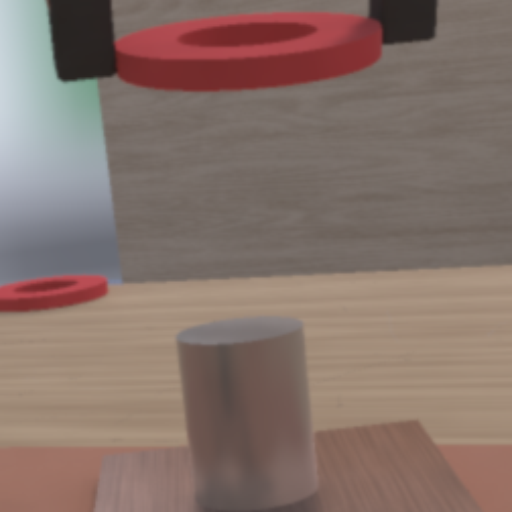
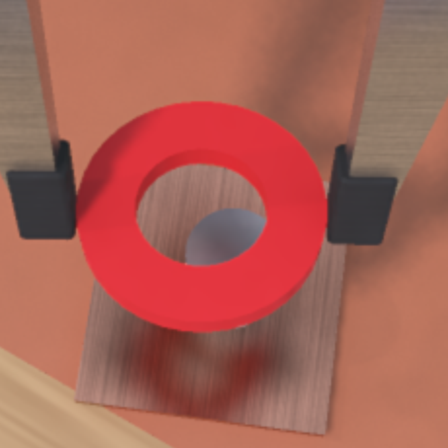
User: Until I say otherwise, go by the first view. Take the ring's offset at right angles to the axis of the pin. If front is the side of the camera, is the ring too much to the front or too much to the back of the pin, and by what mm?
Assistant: Too much to the back, 7.5 mm.
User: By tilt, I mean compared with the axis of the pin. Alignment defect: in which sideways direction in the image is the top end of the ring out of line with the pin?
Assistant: Right
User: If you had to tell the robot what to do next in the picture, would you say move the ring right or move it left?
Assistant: I'd say move it left.
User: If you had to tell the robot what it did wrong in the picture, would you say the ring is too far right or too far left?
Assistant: I'd say it's too far right.
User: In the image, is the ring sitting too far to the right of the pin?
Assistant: Yes
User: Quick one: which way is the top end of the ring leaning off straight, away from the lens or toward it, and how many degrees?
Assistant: Toward the lens, 9°
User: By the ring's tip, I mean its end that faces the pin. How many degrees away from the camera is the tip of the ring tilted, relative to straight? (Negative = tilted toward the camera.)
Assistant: 9°
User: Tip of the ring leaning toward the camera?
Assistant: No
